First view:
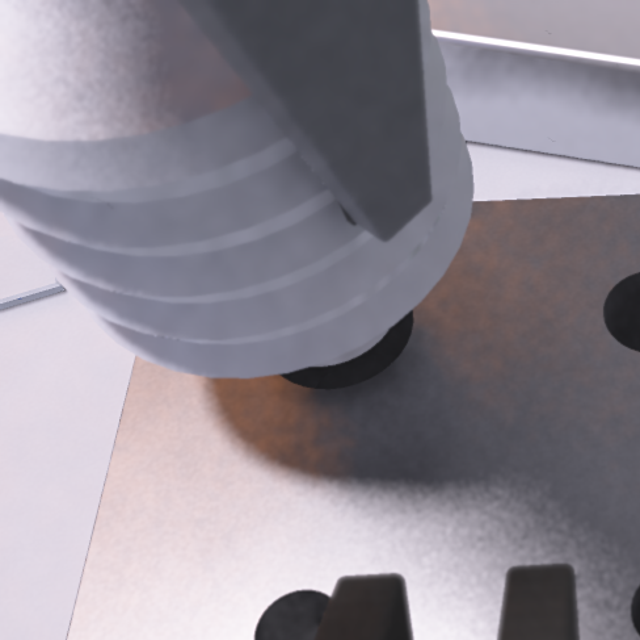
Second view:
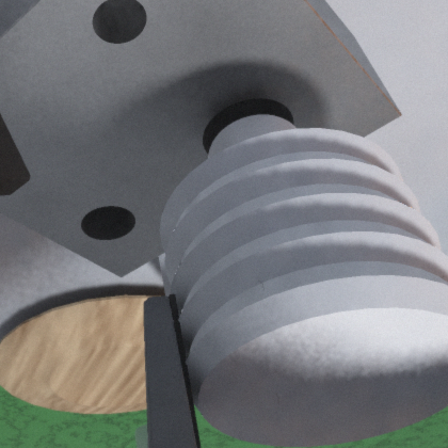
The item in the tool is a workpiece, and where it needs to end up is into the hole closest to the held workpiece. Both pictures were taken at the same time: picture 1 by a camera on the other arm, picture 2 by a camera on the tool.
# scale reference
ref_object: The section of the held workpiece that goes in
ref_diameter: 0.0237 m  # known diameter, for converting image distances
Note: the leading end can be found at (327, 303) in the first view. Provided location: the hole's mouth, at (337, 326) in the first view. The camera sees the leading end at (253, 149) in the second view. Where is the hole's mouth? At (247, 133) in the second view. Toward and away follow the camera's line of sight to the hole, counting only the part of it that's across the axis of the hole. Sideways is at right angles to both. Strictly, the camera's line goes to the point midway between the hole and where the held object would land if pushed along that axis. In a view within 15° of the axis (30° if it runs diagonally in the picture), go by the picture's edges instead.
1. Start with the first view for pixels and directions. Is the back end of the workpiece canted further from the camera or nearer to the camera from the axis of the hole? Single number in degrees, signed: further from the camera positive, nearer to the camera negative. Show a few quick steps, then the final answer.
Leading end at (327, 303)
50 mm back along its center line: (201, 68)
If it were straight, that would be at (217, 45)
The difference has a component of 16.3 px nearer to the camera
At about 5.64 px/mm, that's 16.3 / 5.64 = 2.9 mm
Its back end leans asin(2.9 / 50) = 3° that way, so its leading end points further from the camera
Final answer: -3
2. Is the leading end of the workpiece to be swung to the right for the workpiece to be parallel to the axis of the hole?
No
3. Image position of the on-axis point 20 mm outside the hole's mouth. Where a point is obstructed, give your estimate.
(303, 244)
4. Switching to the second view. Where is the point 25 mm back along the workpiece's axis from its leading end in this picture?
(278, 220)
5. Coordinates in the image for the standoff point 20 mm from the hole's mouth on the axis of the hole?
(267, 189)
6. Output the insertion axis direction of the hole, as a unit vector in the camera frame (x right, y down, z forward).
[-0.06, -0.74, 0.67]
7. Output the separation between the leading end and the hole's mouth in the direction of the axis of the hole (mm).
6.1 mm
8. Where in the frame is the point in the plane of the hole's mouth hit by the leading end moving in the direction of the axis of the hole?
(247, 133)
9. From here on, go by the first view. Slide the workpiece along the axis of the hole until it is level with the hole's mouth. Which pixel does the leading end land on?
(337, 326)
